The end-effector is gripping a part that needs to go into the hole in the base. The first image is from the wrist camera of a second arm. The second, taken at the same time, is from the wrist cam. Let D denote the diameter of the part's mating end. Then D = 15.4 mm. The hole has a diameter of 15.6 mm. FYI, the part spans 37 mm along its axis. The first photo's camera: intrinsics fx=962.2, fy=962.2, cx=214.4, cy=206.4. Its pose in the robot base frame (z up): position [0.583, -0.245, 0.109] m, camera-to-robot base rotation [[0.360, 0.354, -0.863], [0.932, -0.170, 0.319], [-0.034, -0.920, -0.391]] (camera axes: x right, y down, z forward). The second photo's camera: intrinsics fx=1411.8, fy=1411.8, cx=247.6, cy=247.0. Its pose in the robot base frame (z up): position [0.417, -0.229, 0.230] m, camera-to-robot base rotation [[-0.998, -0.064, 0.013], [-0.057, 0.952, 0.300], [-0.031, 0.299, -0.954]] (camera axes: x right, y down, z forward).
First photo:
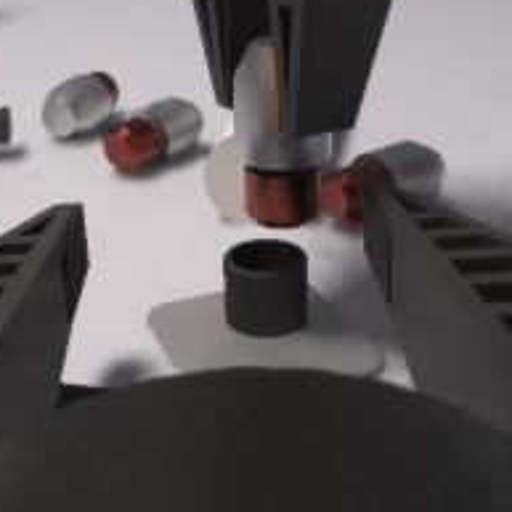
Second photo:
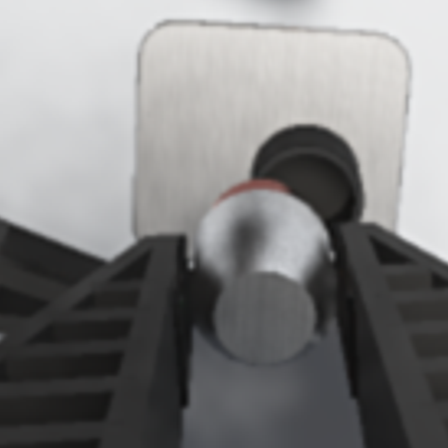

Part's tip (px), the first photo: x=282, y=220
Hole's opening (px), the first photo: x=265, y=256
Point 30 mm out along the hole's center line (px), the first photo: x=263, y=123
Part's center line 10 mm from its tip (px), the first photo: x=282, y=174
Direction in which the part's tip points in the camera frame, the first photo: [0.02, 0.94, 0.34]
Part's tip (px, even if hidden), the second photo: x=259, y=224
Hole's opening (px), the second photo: x=305, y=202
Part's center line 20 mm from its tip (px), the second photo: x=261, y=271
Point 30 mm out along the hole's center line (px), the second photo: x=307, y=261
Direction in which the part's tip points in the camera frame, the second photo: [-0.01, -0.33, 0.94]
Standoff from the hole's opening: 11 mm
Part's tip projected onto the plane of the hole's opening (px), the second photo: x=260, y=204
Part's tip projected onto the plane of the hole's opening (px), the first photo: x=282, y=268
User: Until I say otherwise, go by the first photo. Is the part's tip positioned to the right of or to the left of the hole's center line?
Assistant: Right
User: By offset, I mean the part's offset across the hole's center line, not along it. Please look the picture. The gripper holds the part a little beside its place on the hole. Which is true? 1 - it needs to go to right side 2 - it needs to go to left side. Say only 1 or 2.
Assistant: 2
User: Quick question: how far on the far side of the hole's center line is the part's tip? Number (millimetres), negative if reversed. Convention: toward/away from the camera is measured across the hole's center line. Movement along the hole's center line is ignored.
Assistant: -6
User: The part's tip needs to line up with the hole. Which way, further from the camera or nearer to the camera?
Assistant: Further
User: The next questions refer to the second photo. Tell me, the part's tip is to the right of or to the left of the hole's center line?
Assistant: Left
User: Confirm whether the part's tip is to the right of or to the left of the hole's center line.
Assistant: Left
